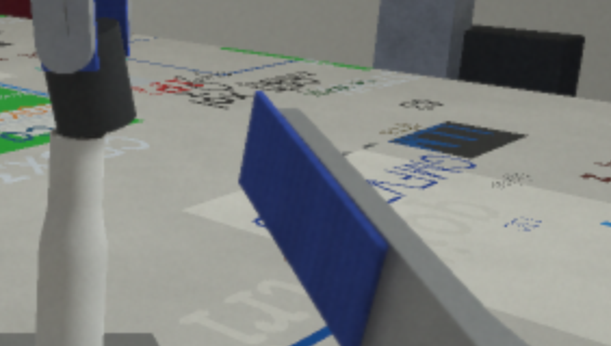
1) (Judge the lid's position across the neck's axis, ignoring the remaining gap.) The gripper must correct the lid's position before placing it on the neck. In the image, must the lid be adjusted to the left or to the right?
To the left
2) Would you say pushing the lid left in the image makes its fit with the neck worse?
No
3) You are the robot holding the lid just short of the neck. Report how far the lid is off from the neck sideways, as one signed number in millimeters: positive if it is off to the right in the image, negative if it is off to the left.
+4.1 mm
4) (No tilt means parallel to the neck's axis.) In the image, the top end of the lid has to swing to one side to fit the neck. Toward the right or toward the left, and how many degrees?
Toward the right, 13°
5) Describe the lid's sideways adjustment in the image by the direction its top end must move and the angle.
Right, 13°
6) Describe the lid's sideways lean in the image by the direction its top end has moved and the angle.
Left, 13°
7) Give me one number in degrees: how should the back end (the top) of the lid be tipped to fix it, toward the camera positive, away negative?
-6°
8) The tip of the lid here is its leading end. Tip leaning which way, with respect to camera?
Away from the camera.
